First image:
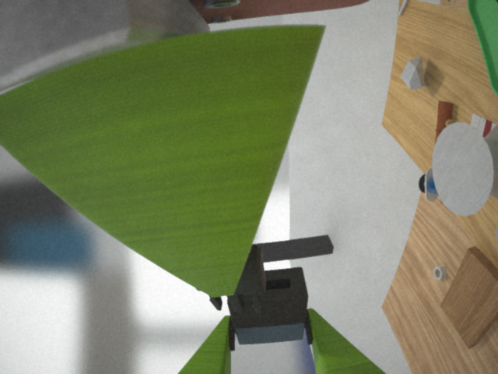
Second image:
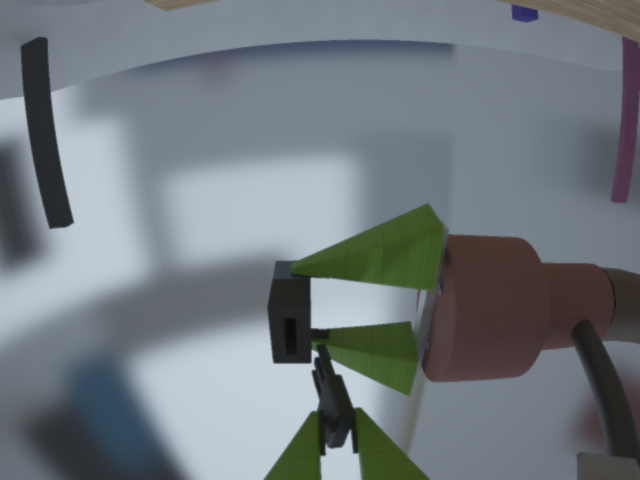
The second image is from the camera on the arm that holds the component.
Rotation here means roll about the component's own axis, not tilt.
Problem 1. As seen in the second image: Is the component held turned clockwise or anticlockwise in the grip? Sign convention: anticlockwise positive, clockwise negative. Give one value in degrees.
-13

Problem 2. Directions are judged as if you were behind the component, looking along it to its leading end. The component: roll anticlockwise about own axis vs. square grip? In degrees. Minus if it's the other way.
-13

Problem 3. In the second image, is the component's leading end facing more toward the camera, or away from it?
Away

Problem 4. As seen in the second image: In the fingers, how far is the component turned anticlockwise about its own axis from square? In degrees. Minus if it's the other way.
-13

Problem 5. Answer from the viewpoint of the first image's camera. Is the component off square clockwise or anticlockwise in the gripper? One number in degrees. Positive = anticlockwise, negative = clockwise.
-13
